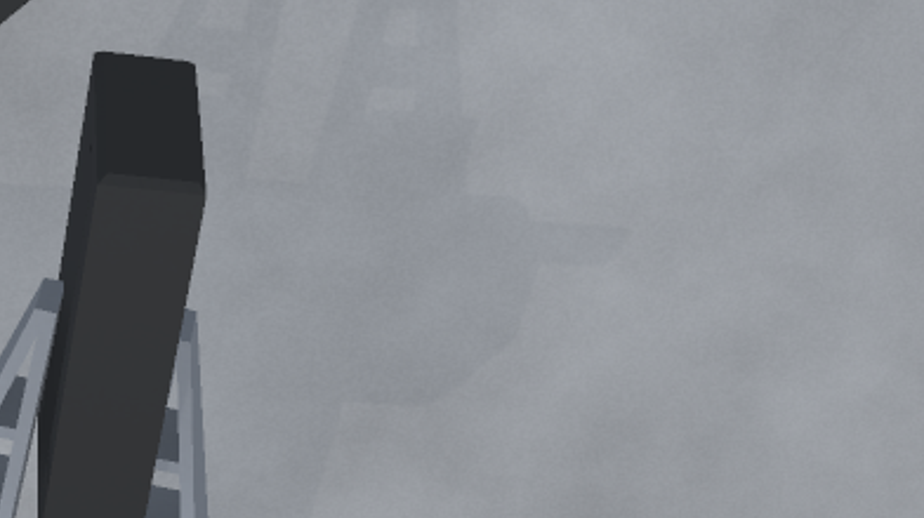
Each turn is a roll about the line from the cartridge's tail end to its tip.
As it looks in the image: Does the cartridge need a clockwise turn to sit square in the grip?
yes

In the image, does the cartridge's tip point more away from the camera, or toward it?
toward

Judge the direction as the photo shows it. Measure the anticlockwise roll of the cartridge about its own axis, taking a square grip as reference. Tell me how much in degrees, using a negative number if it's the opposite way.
9

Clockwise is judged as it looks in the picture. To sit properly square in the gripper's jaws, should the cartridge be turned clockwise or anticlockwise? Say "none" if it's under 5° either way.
clockwise

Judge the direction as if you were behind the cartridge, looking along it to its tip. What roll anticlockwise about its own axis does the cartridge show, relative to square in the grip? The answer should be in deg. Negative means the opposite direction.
-9
